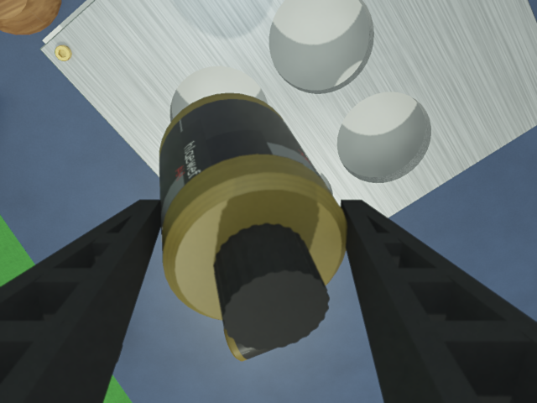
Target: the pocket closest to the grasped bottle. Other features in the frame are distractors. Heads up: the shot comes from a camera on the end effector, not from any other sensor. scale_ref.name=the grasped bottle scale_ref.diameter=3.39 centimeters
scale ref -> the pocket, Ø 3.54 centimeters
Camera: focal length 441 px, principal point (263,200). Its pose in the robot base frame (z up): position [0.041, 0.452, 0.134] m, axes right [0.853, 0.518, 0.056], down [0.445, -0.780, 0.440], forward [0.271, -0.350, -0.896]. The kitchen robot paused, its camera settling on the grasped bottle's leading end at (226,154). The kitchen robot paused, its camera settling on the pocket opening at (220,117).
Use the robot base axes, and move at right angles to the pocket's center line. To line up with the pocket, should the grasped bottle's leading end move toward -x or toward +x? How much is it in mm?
-x, 1.1 mm
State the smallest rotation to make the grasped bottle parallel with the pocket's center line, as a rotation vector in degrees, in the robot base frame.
[-1, -11, 0]
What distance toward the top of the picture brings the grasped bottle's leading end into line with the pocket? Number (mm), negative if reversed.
-3.3
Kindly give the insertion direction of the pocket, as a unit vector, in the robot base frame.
[0.00, 0.00, -1.00]
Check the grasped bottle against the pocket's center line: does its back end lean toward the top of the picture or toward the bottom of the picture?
Down
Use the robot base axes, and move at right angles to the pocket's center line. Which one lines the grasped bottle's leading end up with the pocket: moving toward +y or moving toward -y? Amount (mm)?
-y, 4.5 mm
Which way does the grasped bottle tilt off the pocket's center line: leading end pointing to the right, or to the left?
Left
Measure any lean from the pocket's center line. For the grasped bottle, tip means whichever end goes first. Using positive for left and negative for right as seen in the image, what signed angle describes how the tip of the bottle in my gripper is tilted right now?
9°
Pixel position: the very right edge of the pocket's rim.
(269,116)
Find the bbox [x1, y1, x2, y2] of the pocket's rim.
[169, 66, 269, 163]
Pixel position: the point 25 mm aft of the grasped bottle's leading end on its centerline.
(243,207)
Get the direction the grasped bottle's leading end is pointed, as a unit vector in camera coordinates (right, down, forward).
[-0.21, -0.53, 0.82]
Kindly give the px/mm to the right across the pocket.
2.8
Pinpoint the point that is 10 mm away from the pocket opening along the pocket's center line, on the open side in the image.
(219,125)
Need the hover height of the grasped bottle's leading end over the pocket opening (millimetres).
47.3 mm
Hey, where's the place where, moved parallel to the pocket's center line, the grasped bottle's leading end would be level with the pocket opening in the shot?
(229,108)
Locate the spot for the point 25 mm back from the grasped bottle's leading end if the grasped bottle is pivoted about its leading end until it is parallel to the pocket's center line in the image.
(224,196)
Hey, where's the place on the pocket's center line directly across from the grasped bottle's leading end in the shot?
(214,166)
